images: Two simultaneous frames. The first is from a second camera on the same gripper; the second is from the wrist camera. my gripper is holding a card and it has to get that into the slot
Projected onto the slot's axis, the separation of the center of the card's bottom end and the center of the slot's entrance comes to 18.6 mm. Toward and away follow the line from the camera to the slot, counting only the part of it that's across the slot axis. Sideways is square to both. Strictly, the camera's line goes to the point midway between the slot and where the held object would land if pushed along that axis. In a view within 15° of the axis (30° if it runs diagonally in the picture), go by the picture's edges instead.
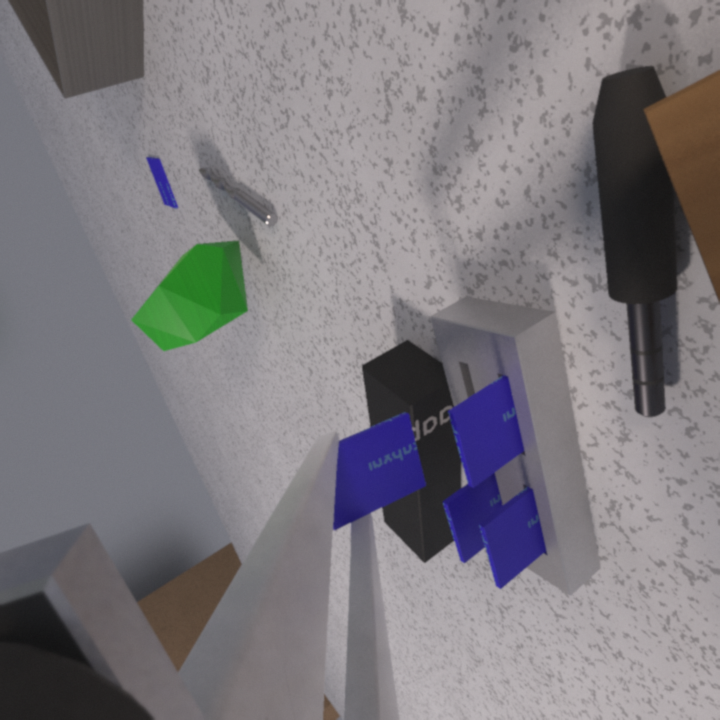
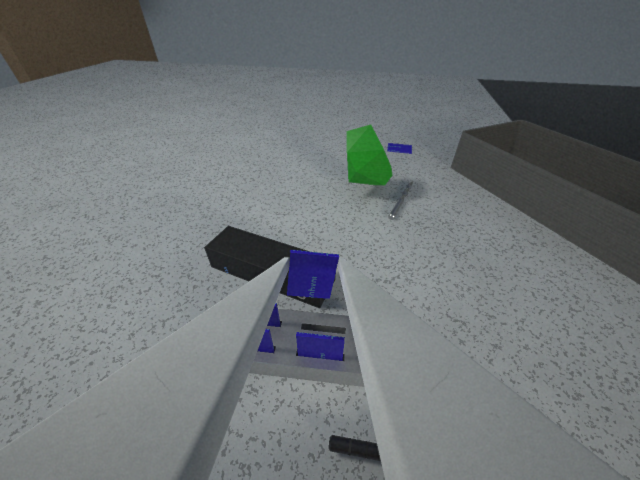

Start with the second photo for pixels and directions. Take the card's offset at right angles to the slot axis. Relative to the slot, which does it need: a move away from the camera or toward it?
toward
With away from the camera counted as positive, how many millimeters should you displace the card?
-9 mm
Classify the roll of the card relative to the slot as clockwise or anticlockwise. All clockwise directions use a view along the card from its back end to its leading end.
anticlockwise
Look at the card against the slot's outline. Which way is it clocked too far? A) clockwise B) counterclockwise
B
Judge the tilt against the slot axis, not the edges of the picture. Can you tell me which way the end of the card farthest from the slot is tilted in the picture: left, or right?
Right
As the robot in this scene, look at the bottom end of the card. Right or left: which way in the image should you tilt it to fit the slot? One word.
right
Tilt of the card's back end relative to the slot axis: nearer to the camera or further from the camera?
further
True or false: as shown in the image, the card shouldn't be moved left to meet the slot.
True
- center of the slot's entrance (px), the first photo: [472, 400]
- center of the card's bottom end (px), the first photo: [415, 449]
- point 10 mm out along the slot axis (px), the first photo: [447, 416]
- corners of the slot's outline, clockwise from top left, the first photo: [458, 361], [467, 363], [486, 438], [477, 434]
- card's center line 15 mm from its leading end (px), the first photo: [373, 468]
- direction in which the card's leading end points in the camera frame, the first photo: [0.86, -0.32, 0.39]
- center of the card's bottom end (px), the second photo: [308, 295]
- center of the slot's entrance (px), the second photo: [323, 328]
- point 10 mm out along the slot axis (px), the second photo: [323, 318]
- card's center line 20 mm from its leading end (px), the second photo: [312, 270]
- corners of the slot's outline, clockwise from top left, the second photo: [301, 323], [346, 327], [345, 334], [300, 329]
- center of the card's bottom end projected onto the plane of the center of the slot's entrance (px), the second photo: [309, 314]
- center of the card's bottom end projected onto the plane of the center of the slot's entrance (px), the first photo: [461, 419]
